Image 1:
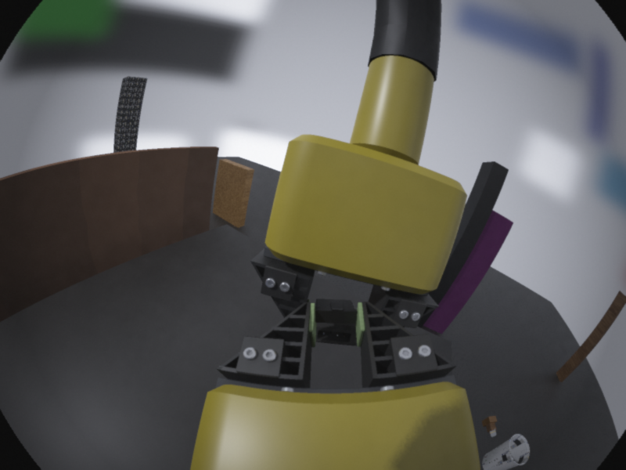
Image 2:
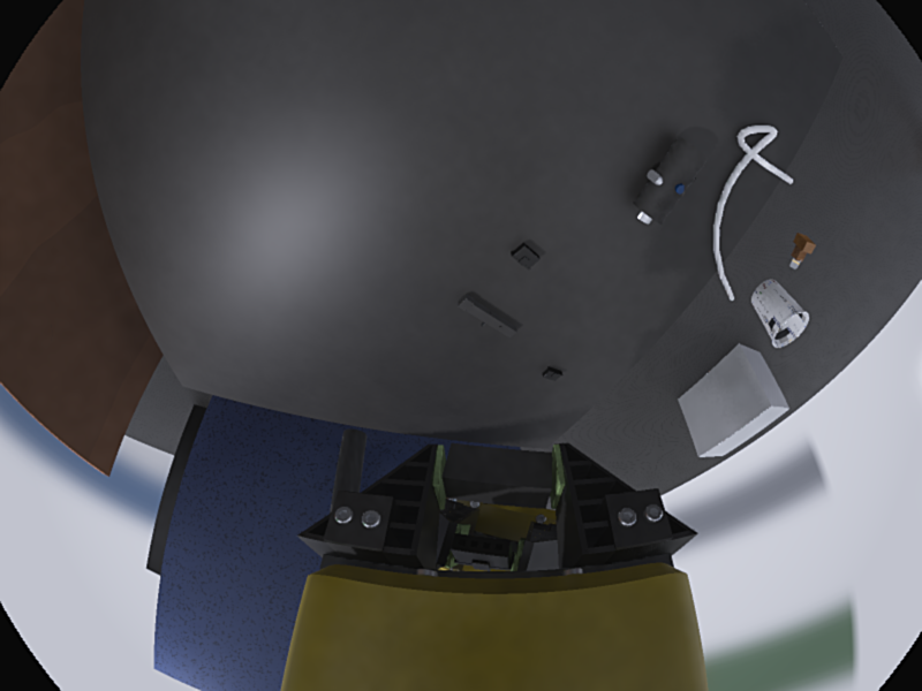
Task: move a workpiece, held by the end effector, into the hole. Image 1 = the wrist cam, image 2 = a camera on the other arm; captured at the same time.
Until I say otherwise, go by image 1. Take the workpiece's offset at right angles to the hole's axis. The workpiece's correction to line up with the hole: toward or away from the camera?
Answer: Away
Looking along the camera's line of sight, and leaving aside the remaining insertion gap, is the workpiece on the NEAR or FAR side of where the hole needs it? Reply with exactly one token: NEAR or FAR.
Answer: NEAR
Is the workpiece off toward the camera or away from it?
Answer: toward
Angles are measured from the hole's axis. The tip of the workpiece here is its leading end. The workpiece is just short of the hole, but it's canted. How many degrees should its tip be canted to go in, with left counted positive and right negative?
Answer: -6°
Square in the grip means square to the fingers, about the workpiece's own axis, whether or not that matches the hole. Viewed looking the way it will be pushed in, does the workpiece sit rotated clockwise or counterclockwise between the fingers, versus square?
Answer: clockwise
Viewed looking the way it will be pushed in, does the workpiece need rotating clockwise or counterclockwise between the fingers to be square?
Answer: counterclockwise
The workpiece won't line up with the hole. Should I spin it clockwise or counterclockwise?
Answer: Spin it 2° clockwise.
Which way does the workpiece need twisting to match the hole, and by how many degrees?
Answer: Clockwise, 2°
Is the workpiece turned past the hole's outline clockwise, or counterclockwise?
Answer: counterclockwise
